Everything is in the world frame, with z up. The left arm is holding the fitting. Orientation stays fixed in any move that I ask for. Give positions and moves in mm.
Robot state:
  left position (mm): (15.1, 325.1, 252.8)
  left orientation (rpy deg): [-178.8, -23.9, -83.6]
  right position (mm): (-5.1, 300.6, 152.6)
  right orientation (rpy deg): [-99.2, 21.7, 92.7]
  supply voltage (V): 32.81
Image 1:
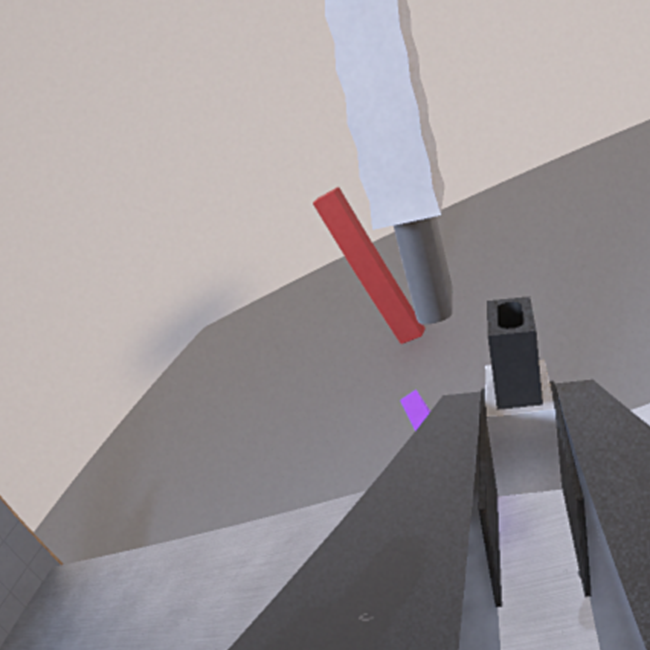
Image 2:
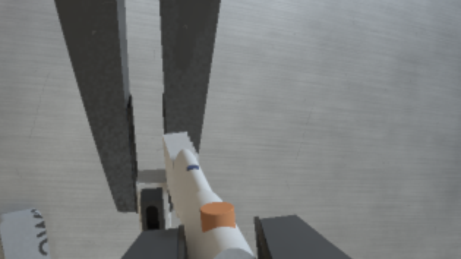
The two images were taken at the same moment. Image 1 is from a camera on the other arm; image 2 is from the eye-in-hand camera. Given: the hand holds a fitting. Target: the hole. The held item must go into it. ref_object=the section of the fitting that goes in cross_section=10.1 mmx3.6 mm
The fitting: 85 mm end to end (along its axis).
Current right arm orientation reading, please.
[-99.2, 21.7, 92.7]
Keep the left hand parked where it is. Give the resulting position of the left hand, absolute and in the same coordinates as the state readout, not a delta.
(15.1, 325.1, 252.8)
